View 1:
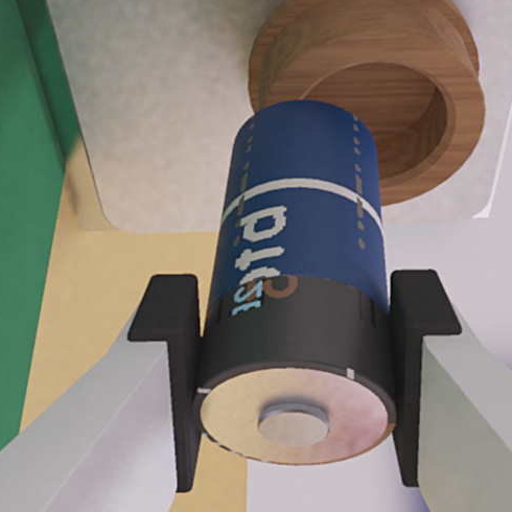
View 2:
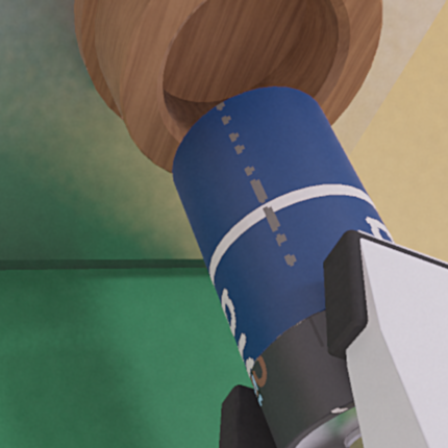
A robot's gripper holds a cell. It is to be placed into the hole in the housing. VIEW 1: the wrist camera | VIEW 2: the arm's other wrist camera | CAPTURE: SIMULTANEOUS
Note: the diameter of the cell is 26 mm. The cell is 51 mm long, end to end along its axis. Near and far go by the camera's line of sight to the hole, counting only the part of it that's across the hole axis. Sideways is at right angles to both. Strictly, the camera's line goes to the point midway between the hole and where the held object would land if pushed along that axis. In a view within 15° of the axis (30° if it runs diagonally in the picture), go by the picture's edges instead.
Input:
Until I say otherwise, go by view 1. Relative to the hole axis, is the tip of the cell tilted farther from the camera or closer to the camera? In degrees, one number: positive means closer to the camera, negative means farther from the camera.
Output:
-1
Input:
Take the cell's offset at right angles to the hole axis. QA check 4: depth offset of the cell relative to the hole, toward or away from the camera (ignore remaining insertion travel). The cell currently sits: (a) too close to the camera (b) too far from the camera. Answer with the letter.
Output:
b
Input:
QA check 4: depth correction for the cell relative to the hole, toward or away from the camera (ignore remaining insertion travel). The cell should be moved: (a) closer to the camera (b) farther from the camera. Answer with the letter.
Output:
a
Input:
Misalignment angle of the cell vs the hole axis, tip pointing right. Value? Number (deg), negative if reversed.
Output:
4
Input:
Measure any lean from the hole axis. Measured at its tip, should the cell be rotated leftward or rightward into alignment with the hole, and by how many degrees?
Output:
Leftward, 4°
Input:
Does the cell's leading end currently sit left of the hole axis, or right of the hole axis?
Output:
Left
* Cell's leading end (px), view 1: [304, 155]
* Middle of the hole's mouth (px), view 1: [372, 130]
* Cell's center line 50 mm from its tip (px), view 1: [293, 420]
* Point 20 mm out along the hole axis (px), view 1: [387, 211]
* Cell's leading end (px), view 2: [248, 152]
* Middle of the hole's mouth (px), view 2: [255, 73]
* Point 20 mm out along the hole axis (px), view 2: [310, 164]
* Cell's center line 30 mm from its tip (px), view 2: [318, 303]
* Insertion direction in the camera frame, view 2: [-0.33, -0.81, 0.48]
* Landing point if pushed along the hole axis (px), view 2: [243, 144]
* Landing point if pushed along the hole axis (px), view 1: [303, 148]
